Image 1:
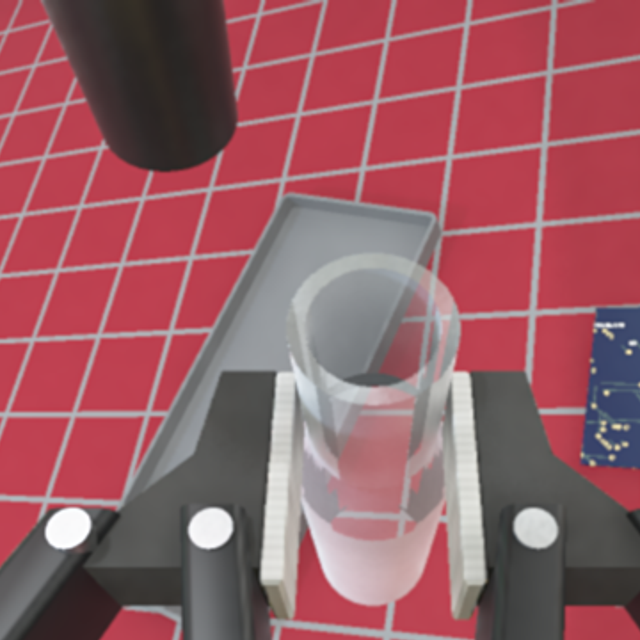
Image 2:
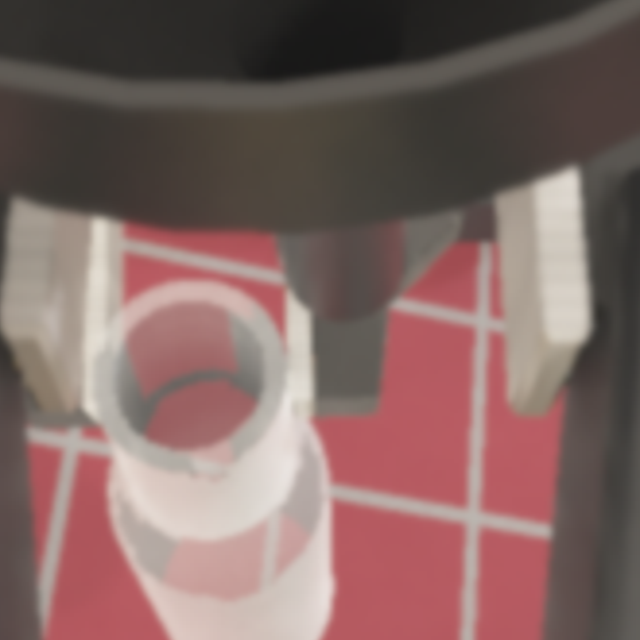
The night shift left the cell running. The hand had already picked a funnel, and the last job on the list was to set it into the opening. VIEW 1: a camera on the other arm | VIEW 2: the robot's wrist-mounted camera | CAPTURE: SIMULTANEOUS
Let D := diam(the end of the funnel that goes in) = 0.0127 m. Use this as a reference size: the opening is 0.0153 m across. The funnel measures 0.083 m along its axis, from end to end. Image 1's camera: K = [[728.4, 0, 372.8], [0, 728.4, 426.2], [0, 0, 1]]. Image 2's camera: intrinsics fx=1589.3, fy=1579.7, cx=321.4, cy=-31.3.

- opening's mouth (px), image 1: x=373, y=325
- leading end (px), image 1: x=169, y=118
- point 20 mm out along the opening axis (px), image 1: x=373, y=207
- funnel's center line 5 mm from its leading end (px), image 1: x=153, y=61
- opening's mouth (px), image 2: x=189, y=373
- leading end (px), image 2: x=343, y=263
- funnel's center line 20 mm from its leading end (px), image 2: x=332, y=162
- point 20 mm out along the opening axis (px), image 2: x=171, y=303
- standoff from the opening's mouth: 29 mm
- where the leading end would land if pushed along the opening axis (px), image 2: x=343, y=372
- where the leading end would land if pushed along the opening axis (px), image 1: x=237, y=321

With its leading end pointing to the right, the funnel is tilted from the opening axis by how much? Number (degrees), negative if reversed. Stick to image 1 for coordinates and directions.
-2

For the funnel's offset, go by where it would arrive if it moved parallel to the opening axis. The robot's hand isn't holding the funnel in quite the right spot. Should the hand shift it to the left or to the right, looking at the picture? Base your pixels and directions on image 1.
It should shift it to the right.

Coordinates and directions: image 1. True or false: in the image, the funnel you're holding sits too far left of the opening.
True

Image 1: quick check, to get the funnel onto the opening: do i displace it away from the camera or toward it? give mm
toward the camera, 3 mm

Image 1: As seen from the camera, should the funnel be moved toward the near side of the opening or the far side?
near

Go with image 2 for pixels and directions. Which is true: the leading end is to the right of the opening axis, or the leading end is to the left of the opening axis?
right

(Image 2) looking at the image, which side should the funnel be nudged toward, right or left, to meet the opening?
left
